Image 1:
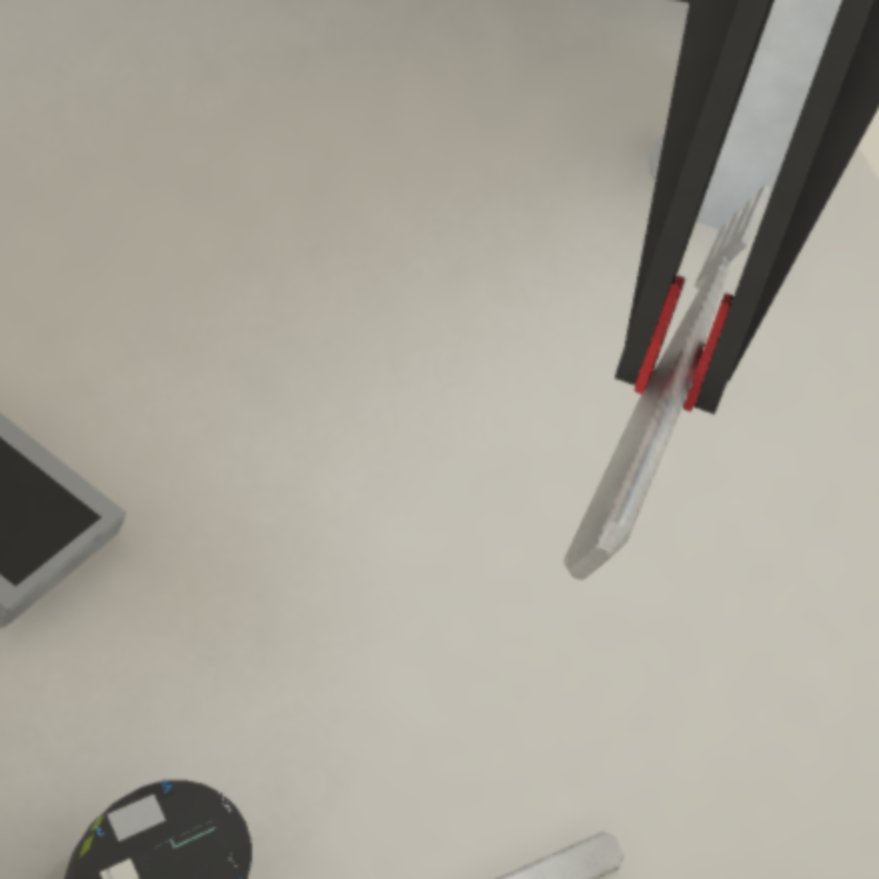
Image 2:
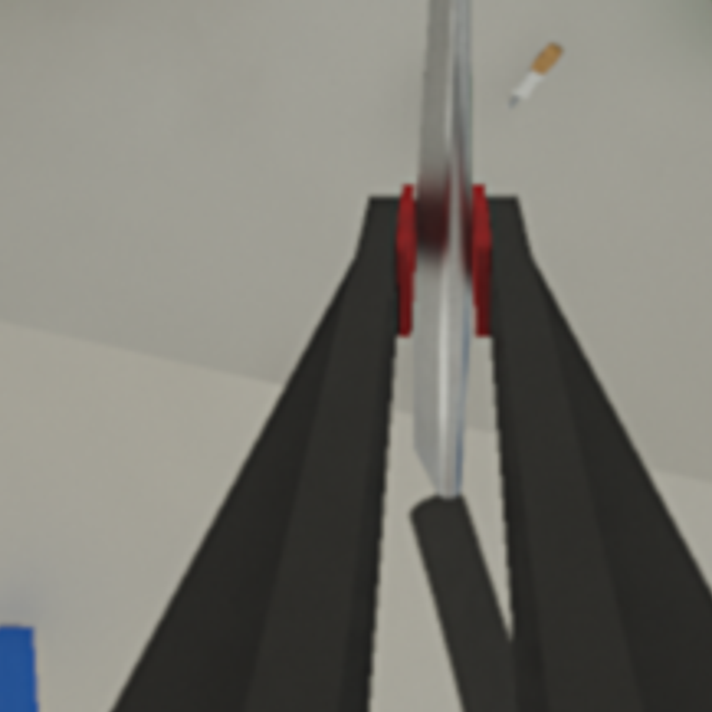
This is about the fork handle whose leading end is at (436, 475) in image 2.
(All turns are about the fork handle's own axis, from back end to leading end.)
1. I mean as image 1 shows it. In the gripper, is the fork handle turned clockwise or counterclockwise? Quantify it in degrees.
clockwise, 24°

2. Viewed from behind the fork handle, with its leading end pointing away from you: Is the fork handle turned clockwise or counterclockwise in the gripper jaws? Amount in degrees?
counterclockwise, 24°

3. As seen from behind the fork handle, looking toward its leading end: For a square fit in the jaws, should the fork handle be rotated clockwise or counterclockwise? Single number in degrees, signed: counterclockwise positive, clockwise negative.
-24

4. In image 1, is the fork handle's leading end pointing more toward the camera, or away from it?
toward

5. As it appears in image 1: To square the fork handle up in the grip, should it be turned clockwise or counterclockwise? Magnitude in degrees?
counterclockwise, 24°
